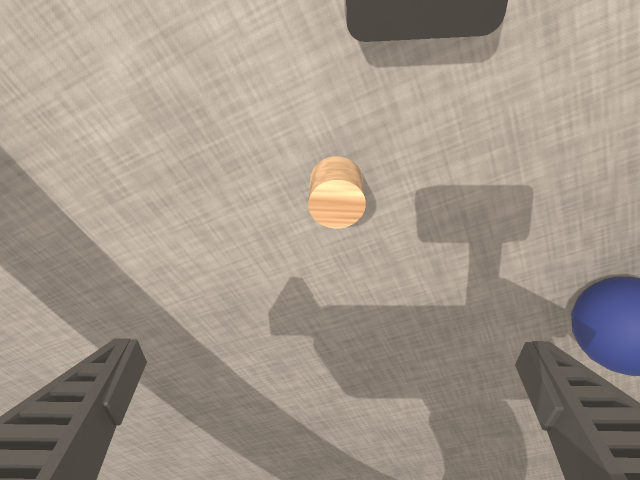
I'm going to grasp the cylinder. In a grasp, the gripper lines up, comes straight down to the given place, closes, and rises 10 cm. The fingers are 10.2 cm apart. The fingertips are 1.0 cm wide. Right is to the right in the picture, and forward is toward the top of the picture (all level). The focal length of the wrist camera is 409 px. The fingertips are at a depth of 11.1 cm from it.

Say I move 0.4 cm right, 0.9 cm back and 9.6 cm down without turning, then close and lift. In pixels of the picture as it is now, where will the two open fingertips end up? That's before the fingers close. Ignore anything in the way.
(229, 195) and (445, 195)

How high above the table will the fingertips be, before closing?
1.4 cm

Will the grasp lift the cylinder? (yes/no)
yes
